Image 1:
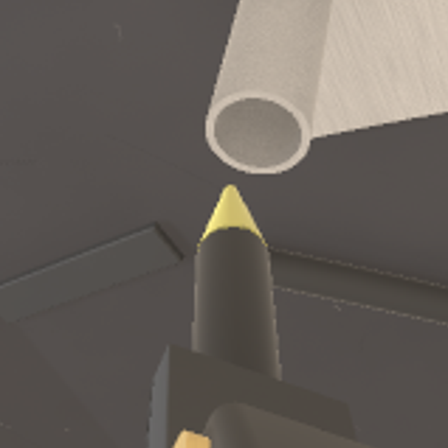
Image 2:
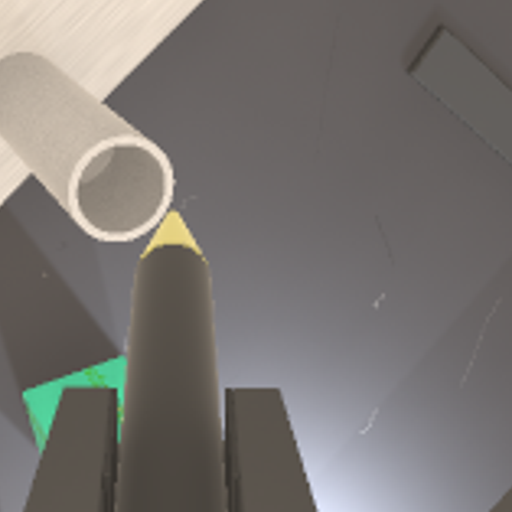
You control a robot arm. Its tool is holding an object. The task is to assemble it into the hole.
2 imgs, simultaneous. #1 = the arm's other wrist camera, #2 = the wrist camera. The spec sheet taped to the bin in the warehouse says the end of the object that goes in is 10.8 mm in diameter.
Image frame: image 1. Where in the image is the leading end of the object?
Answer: [230, 191]

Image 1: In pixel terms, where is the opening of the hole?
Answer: [257, 133]

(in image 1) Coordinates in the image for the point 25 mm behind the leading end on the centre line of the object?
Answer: [232, 251]

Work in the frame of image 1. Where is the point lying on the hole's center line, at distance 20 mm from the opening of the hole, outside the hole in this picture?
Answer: [241, 206]

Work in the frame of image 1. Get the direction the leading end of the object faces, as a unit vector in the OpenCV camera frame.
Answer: [0.01, -0.58, 0.81]

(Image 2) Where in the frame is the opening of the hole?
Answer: [121, 189]

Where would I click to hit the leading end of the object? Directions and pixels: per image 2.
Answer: [173, 217]

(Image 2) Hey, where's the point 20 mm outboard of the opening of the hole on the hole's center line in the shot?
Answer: [163, 228]

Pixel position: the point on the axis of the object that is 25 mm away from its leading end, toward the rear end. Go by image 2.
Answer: [172, 272]

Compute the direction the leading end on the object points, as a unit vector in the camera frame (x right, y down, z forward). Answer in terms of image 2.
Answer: [-0.02, -0.32, 0.95]

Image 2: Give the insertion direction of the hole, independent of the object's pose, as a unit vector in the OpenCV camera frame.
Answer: [-0.37, -0.32, 0.87]

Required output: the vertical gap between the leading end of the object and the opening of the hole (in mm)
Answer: 11.8 mm

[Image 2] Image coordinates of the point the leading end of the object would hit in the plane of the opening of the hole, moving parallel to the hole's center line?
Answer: [148, 194]

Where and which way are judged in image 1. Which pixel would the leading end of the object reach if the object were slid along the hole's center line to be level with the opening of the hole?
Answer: [240, 149]

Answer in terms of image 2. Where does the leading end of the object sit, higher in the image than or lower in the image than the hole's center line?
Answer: Lower

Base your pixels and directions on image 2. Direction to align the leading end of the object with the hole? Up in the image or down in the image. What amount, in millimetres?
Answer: Up, 1.6 mm

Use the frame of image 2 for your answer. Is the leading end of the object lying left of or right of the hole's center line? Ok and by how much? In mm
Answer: Right, 4.7 mm

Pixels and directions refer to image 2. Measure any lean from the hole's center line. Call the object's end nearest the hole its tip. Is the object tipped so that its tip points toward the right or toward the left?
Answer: Its tip points toward the right.
